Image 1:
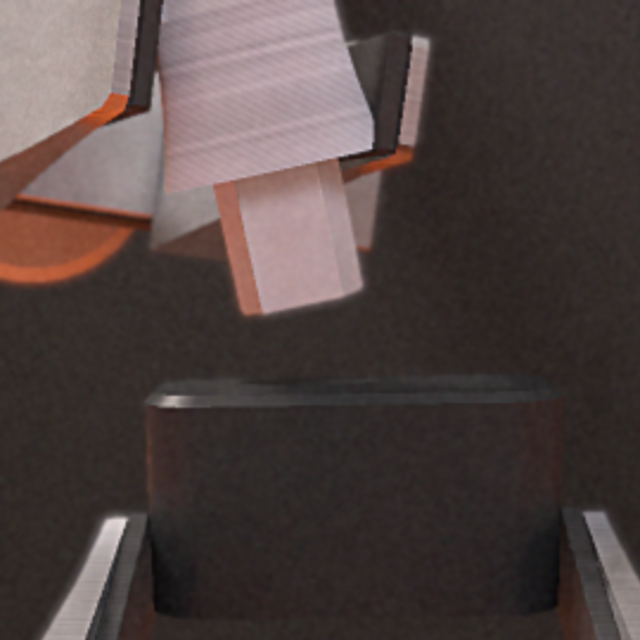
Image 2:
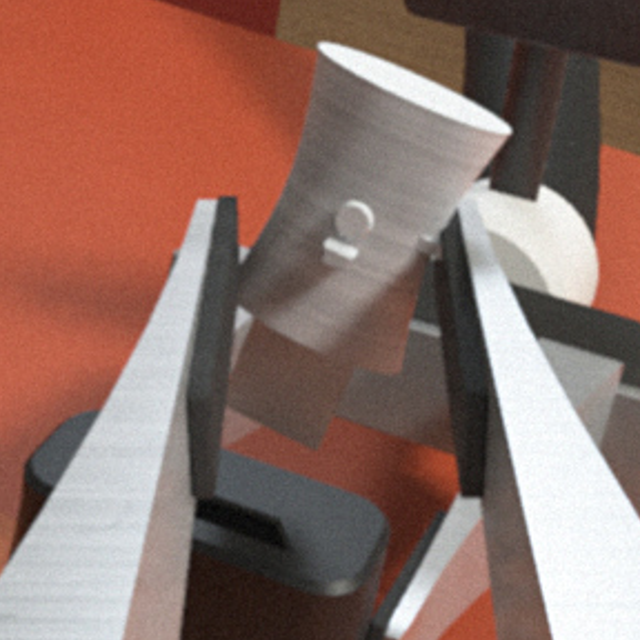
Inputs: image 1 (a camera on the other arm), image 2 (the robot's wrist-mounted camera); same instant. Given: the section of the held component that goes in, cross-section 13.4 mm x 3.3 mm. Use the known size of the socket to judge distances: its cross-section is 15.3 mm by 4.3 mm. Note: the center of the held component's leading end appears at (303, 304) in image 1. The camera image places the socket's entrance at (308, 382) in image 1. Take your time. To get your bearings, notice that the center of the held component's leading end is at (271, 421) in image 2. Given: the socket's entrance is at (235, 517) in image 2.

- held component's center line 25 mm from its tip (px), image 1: (251, 61)
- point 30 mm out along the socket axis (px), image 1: (303, 104)
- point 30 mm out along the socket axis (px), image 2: (270, 302)
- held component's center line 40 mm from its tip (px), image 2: (391, 140)
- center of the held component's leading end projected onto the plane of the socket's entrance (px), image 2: (261, 482)
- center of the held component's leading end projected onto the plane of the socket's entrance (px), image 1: (304, 390)
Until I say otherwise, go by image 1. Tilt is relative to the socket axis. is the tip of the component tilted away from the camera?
yes
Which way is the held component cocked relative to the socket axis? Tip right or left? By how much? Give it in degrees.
right, 11°
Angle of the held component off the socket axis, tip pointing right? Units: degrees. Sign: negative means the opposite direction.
11
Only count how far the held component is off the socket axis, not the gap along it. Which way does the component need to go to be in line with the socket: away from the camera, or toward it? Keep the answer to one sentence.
It needs to go away from the camera.
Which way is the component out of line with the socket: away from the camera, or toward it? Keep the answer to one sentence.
It is out of line toward the camera.
